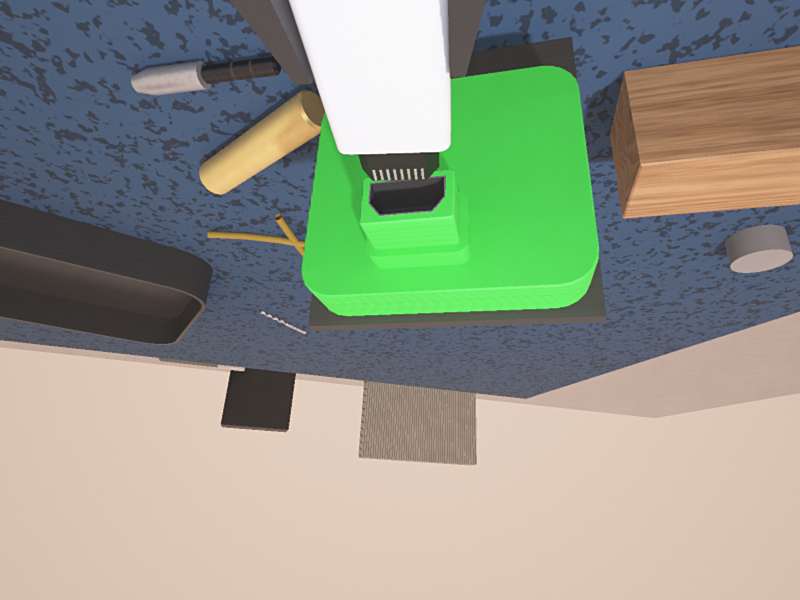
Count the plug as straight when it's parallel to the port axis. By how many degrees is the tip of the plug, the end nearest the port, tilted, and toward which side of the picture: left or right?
6.6° to the left
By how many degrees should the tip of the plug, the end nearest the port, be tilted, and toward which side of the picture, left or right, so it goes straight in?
6.6° to the right
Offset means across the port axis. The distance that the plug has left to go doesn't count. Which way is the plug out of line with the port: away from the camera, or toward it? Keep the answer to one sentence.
It is out of line away from the camera.
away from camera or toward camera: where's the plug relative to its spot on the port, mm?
away from camera, 2.6 mm
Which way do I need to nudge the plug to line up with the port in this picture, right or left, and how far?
Left, 1.1 mm
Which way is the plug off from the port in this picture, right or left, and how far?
Right, 1.1 mm
